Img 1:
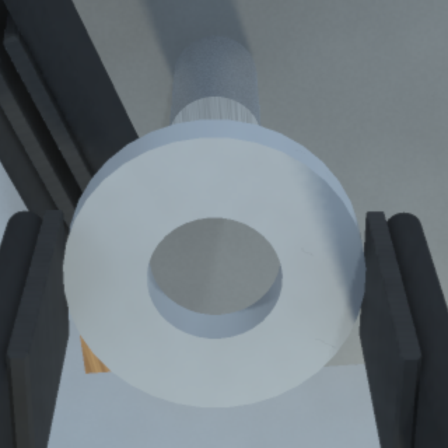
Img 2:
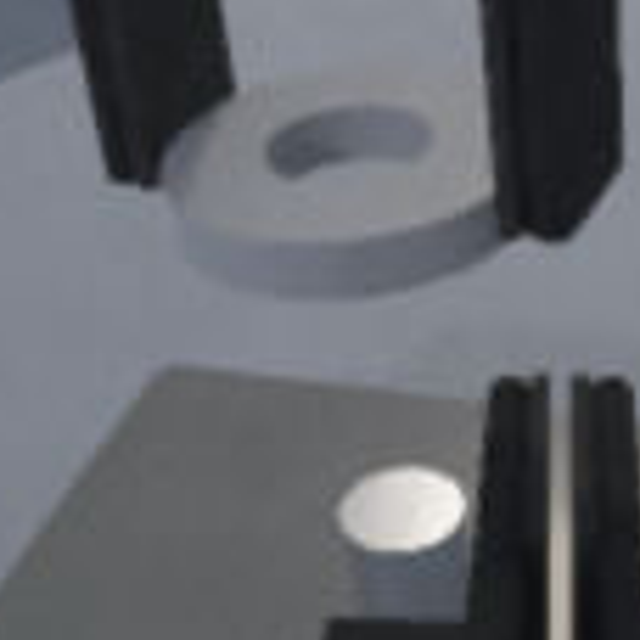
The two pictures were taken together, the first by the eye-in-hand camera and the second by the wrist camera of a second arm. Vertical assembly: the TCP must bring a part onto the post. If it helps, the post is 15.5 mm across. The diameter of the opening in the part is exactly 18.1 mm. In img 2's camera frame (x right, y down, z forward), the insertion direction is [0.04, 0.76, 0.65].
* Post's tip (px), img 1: (215, 141)
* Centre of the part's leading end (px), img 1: (214, 256)
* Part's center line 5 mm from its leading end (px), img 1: (214, 273)
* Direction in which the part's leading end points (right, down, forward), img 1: [-0.01, -0.48, 0.88]
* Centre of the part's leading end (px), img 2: (355, 199)
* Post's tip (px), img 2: (401, 509)
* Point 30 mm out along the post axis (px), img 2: (371, 309)
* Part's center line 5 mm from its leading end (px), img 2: (350, 158)
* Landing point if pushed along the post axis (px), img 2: (401, 508)
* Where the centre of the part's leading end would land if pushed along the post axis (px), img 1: (215, 141)
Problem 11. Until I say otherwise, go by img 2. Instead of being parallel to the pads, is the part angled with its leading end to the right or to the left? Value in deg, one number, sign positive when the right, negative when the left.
0
